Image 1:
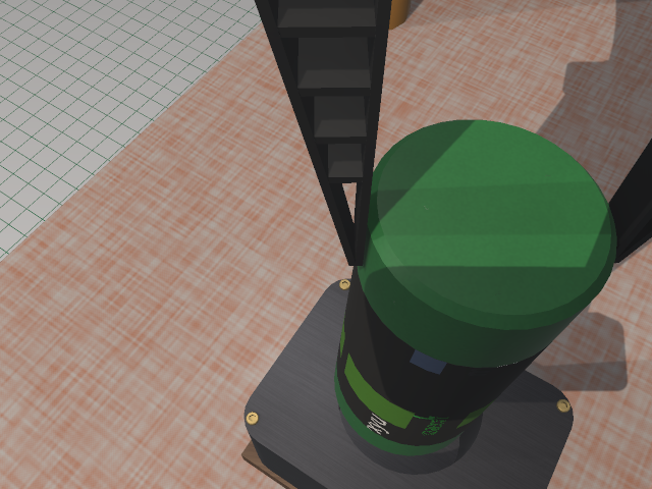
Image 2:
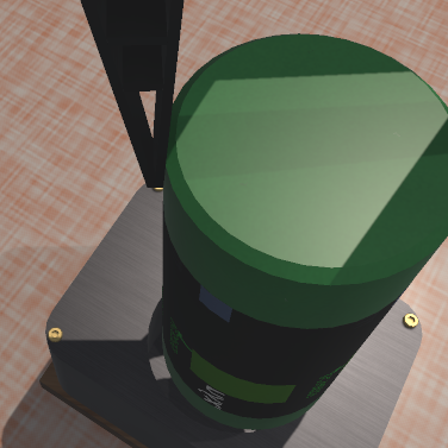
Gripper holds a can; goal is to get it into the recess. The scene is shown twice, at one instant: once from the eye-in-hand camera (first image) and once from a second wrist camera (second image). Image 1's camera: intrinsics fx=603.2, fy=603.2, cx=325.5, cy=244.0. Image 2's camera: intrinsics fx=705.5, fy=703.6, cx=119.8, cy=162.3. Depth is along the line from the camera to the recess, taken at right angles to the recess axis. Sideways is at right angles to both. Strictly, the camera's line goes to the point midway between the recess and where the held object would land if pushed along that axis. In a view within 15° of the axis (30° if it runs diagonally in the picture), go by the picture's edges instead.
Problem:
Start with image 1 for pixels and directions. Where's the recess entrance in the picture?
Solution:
[410, 398]
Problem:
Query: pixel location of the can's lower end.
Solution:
[404, 383]
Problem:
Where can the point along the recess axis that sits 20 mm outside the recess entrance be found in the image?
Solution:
[417, 380]
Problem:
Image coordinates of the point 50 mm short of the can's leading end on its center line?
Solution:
[433, 327]
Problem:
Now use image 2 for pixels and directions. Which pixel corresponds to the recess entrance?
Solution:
[231, 344]
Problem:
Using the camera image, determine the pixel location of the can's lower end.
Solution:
[246, 343]
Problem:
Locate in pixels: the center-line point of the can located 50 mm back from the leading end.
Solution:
[268, 278]
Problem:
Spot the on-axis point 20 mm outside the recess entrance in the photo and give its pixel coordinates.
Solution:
[241, 323]
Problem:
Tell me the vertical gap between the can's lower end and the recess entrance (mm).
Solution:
9.4 mm
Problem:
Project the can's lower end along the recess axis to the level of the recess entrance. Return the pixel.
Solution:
[241, 352]
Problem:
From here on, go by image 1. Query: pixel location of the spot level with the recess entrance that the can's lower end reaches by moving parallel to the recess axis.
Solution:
[401, 391]
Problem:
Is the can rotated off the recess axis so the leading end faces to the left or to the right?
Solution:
left
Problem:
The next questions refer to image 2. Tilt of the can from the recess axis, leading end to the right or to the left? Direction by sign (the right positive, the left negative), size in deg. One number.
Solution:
3
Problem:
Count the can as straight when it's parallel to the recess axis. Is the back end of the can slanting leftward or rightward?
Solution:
It slants leftward.
